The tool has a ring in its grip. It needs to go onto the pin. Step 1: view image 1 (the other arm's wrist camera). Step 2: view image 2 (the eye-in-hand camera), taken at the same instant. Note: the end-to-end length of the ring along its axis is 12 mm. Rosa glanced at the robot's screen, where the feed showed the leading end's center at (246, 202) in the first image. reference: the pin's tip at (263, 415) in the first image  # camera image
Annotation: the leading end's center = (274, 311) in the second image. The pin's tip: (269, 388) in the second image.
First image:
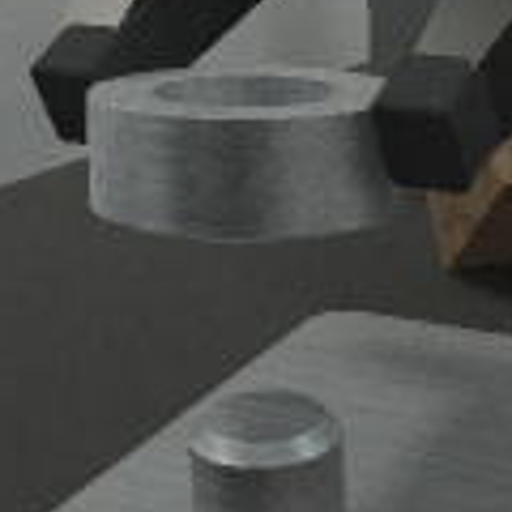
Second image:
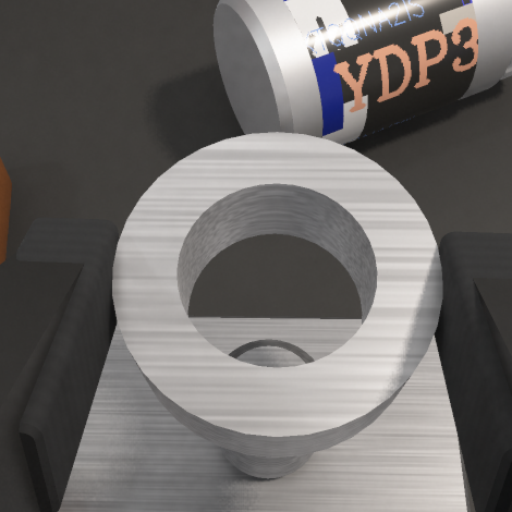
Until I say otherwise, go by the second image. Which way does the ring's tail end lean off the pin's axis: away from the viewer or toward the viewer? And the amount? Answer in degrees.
Toward, 5.9°

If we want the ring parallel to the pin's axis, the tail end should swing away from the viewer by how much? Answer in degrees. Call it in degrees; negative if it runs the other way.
5.9

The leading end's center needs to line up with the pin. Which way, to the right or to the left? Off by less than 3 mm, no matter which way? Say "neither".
neither

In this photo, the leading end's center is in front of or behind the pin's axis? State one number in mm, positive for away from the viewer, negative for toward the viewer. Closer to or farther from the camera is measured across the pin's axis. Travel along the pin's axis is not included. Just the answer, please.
0
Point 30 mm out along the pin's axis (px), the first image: (248, 164)
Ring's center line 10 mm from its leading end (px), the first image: (246, 111)
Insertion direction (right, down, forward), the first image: [0.05, 0.92, 0.38]
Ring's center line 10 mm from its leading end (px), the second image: (276, 278)
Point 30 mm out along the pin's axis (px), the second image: (271, 296)
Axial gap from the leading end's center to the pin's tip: 26 mm
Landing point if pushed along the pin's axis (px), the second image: (271, 387)
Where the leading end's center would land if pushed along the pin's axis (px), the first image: (260, 415)
